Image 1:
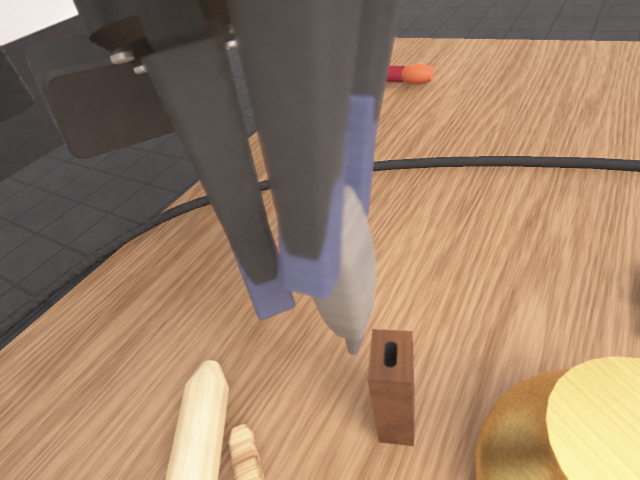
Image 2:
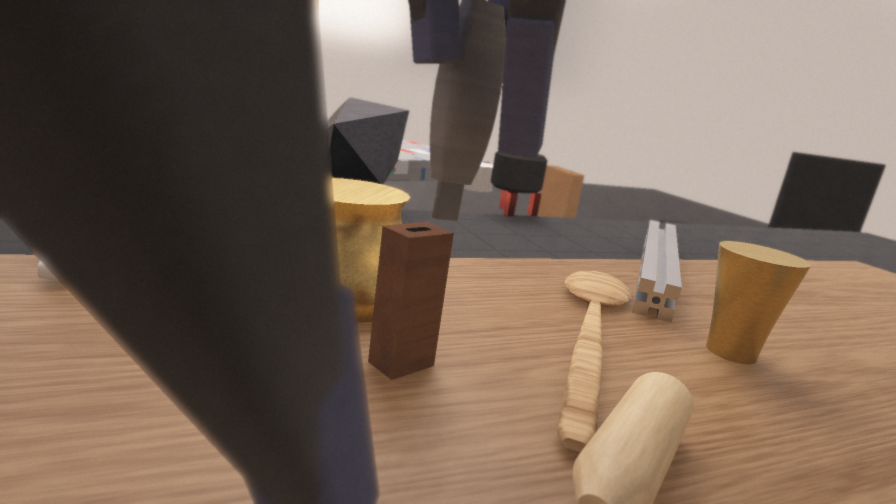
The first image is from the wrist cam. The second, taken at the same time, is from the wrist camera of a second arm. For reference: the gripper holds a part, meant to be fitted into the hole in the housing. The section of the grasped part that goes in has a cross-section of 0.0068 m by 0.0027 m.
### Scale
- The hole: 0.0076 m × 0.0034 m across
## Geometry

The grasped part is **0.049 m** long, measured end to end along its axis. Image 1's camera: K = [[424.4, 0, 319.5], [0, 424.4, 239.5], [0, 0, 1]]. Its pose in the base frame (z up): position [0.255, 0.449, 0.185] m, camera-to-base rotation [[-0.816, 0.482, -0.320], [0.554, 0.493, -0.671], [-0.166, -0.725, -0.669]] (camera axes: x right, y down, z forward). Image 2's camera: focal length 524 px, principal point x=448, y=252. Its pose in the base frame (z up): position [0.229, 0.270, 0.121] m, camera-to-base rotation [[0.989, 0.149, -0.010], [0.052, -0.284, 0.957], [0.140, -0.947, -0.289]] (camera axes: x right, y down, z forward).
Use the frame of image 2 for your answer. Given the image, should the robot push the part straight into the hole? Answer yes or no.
No. Swing the part's top 3° to the near side, pivoting on its tip. Roll it 14° counterclockwise, as seen from its top. Shift the part 6.1 mm left and 5.7 mm to the far side. Then slide it straight in.
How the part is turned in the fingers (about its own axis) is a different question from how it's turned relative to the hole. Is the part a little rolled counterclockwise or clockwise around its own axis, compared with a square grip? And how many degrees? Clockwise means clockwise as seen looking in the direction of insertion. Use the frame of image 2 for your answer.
Clockwise, 6°
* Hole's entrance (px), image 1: x=390, y=354
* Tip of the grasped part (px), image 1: x=356, y=343
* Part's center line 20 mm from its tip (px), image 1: x=347, y=297
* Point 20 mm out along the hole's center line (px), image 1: x=385, y=306
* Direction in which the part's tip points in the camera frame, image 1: [0.16, 0.68, 0.72]
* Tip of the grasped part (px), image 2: x=444, y=218
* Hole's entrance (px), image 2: x=418, y=229
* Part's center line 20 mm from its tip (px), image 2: x=459, y=135
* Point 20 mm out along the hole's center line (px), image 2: x=428, y=150
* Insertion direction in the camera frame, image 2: [-0.14, 0.95, 0.29]
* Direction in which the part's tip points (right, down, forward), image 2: [-0.17, 0.96, 0.23]
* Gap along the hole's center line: 5.0 mm
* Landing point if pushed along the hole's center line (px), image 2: x=442, y=238
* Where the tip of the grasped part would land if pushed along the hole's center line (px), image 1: x=358, y=354
